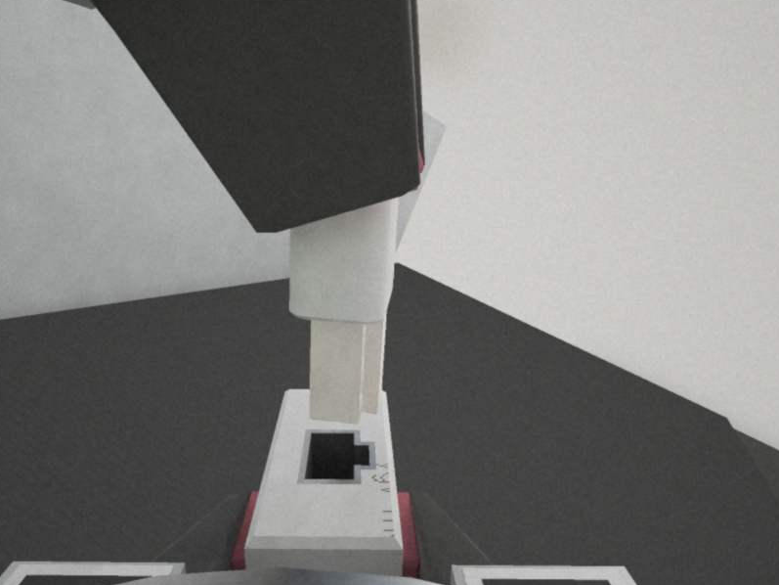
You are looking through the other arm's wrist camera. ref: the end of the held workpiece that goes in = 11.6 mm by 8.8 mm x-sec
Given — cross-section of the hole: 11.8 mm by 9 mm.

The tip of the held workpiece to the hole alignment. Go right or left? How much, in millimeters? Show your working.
Tip at (340,401), hole at (331,454)
Gap along the axis ≈ 8.7 mm
Pushed straight in, it lands at (340,454)
Its miss has a component of 9.6 px right
Scale that way ≈ 6.82 px/mm
Offset = 9.6 / 6.82 = 1.4 mm
Answer: Left, 1.4 mm
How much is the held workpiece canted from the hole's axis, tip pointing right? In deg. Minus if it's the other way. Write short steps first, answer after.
Tip at (340,401)
20 mm back along its center line: (346,265)
If it were straight, that would be at (340,265)
The difference has a component of 5.6 px right
At about 7.65 px/mm, that's 5.6 / 7.65 = 0.7 mm
Its tail end leans asin(0.7 / 20) = 2° that way, so its tip points left
Answer: -2
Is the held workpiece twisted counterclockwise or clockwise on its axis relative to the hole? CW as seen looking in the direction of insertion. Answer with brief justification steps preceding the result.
Across its tip, its midline runs from (310,398) to (371,405)
Matched to the hole, that would run from (309,400) to (371,403)
So it's rolled about 8° clockwise
Answer: Clockwise
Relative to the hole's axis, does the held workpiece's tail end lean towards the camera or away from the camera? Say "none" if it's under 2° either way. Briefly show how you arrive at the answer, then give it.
If it were straight, the held workpiece would be seen about 61° from end-on
It's seen about 61° from end-on
Its tail end leans 61 - 61 = 0°
Answer: none
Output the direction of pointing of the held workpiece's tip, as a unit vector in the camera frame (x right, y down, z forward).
[-0.04, 0.95, 0.31]
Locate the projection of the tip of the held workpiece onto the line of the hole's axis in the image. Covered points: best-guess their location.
(330,401)
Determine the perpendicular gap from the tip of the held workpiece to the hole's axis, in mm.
1.4 mm
